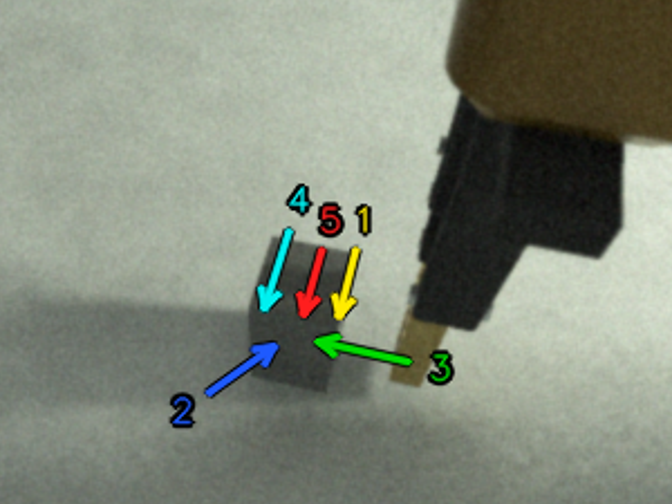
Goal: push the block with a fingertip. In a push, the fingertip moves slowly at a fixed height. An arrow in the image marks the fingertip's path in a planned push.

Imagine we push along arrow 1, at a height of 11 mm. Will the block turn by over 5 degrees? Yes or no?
Yes
